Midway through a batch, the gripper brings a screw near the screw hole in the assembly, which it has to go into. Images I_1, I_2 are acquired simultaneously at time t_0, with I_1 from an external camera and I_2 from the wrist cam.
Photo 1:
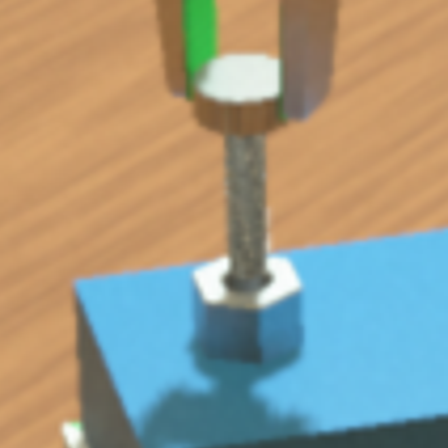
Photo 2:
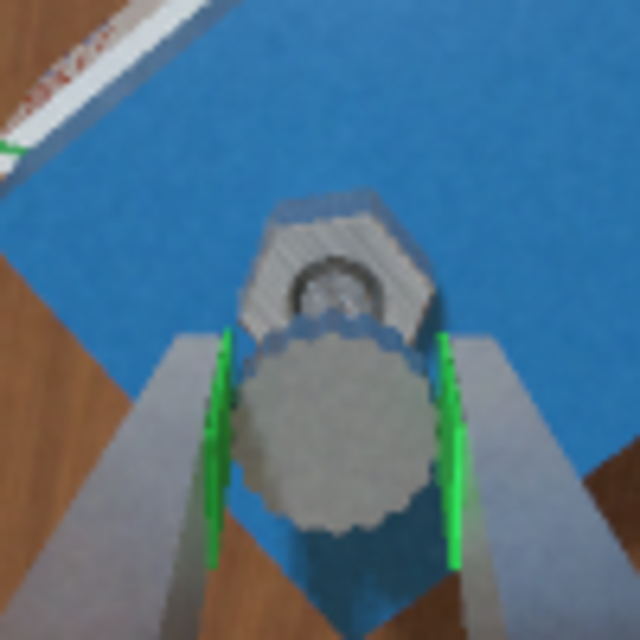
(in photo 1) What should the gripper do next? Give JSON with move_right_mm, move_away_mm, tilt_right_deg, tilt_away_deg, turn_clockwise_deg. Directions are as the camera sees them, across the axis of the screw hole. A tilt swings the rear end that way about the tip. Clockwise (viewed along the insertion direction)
{"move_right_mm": -0.2, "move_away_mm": -0.3, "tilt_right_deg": 0, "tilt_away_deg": 0, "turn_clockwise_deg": 0}
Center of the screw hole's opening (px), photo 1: (246, 279)
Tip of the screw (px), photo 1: (247, 269)
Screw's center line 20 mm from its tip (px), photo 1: (244, 145)
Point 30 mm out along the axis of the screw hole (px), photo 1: (242, 92)
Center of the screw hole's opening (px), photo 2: (336, 306)
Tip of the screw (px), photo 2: (336, 306)
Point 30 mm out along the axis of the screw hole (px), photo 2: (335, 429)
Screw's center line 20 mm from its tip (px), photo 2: (335, 384)
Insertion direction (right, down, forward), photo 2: [0.01, -0.31, 0.95]
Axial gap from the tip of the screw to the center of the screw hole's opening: 1.4 mm
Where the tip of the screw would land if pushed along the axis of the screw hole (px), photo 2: (336, 301)
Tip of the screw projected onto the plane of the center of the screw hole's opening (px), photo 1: (248, 277)
